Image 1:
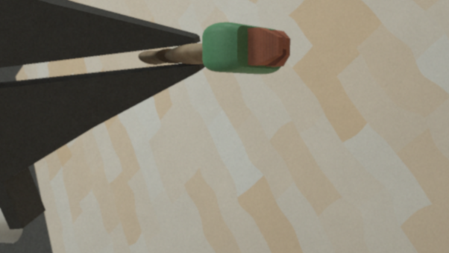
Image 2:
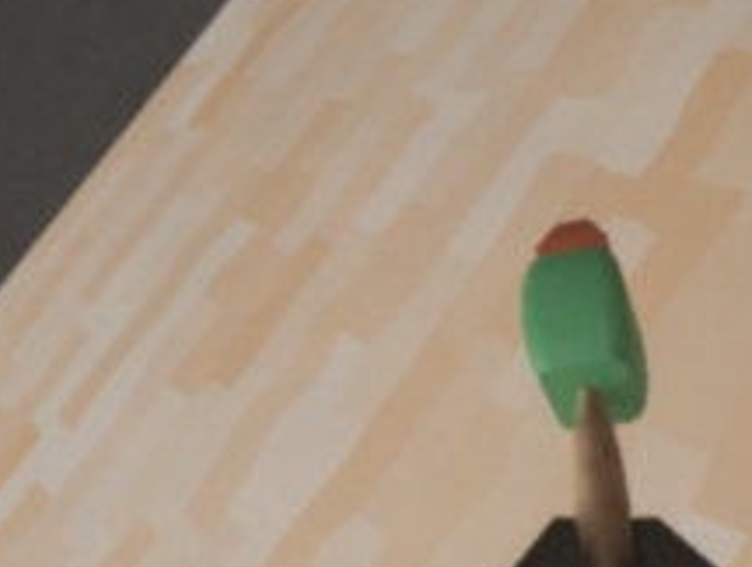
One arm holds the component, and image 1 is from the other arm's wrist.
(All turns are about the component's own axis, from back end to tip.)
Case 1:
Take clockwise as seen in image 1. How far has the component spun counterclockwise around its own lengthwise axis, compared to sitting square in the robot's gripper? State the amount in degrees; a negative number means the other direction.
-14

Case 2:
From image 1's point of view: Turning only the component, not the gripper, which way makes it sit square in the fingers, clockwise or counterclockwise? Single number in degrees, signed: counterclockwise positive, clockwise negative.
14

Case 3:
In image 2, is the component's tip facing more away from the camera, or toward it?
away

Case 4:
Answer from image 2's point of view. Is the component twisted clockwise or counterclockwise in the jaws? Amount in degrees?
14 deg counterclockwise

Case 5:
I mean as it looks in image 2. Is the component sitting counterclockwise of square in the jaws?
yes

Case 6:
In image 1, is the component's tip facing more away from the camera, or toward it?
toward
